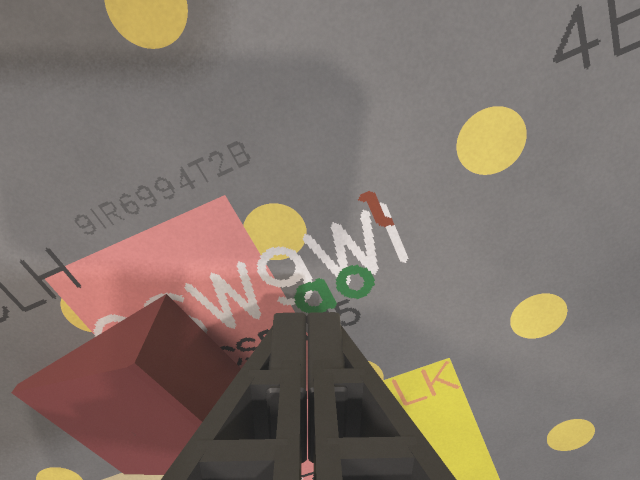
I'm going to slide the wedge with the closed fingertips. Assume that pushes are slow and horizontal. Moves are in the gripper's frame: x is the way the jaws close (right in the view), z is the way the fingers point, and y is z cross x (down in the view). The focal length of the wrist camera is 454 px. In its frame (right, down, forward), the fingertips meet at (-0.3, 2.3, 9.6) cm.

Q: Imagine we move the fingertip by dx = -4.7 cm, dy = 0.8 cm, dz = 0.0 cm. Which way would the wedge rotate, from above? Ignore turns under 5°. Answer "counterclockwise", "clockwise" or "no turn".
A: counterclockwise

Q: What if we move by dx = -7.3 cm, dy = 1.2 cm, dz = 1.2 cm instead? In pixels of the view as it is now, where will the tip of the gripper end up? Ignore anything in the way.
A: (7, 354)
